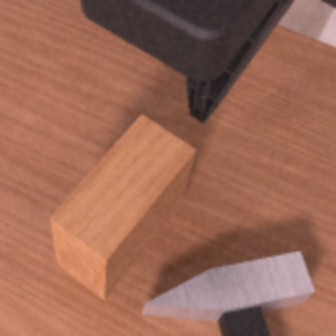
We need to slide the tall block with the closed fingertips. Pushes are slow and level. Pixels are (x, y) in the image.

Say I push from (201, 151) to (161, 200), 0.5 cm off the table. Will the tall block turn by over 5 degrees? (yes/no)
no
